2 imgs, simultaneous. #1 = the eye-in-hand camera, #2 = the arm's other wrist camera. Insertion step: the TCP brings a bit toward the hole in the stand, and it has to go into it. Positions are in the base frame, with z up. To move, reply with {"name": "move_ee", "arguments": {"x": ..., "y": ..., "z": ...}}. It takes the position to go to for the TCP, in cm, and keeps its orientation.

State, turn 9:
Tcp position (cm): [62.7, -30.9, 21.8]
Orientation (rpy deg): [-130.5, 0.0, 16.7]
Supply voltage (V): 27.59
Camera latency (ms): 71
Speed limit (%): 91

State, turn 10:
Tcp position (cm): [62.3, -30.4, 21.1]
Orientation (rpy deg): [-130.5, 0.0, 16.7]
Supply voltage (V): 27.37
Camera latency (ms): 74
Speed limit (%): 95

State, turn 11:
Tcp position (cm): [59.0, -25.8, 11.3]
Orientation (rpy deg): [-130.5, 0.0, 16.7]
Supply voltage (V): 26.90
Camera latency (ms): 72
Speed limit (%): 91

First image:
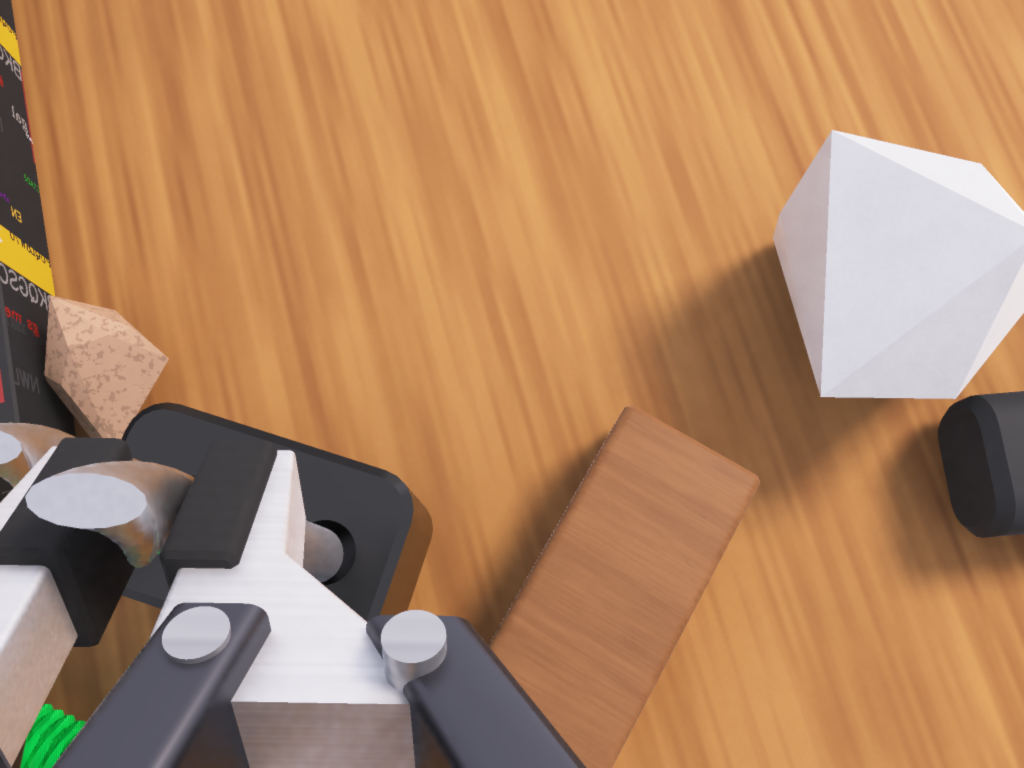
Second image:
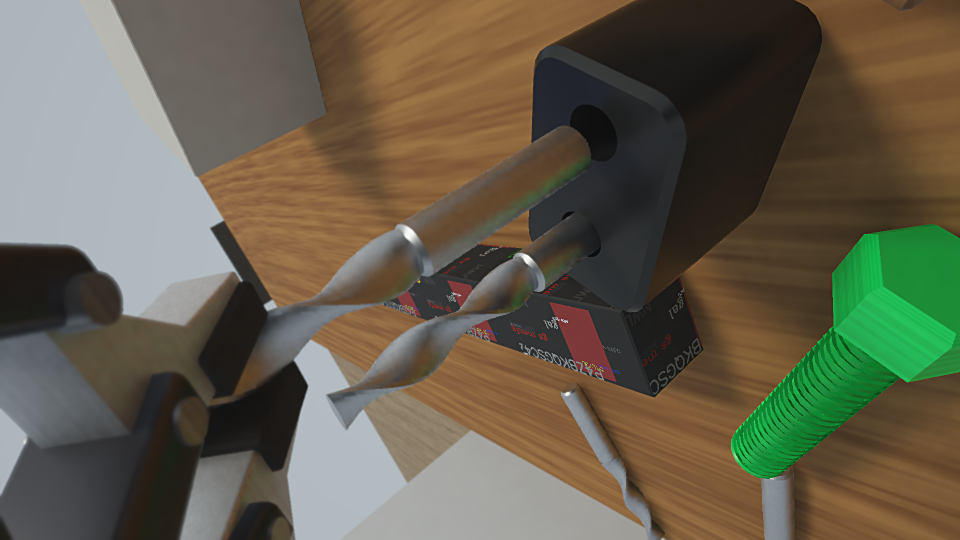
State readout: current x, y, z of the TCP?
[59.0, -25.8, 11.3]
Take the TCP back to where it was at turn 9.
{"name": "move_ee", "arguments": {"x": 62.7, "y": -30.9, "z": 21.8}}
